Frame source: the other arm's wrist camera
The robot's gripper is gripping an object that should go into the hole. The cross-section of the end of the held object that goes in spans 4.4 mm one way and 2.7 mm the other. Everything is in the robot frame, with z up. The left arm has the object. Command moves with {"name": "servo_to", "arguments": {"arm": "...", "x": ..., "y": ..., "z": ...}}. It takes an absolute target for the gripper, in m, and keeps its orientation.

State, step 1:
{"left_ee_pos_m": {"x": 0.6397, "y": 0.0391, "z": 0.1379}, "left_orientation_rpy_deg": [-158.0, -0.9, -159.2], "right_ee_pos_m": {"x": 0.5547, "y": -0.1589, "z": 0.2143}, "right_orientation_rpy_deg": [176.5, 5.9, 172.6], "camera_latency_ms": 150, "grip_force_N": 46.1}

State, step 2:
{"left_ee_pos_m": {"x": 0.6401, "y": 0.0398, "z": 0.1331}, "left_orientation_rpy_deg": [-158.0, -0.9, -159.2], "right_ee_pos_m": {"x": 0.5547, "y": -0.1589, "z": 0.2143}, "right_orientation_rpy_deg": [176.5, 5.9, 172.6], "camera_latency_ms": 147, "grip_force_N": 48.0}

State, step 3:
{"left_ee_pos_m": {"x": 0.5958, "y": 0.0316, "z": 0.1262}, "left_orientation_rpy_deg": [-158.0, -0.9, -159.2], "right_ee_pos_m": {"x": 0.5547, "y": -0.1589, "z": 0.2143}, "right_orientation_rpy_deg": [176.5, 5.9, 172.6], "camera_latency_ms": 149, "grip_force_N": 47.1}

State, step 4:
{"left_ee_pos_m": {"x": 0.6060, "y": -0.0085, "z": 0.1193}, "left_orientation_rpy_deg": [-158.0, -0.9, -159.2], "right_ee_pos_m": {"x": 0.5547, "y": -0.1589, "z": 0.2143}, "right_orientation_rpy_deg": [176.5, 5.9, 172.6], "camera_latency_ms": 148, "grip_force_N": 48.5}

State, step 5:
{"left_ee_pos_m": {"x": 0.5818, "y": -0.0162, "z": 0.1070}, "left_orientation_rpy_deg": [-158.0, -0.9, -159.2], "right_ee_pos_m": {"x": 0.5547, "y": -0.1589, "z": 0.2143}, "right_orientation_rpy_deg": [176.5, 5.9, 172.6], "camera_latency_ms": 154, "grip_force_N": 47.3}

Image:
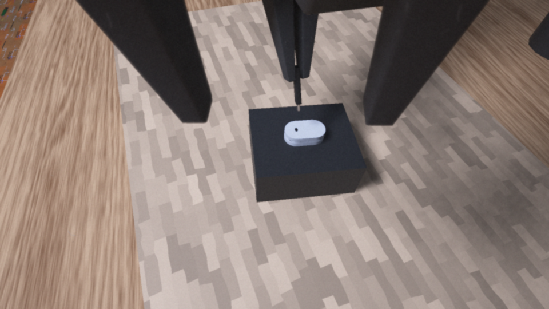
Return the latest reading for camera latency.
154 ms

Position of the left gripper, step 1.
{"x": 0.6397, "y": 0.0391, "z": 0.1379}

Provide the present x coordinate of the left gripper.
0.5818 m

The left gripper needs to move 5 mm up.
{"name": "servo_to", "arguments": {"arm": "left", "x": 0.5818, "y": -0.0162, "z": 0.1120}}
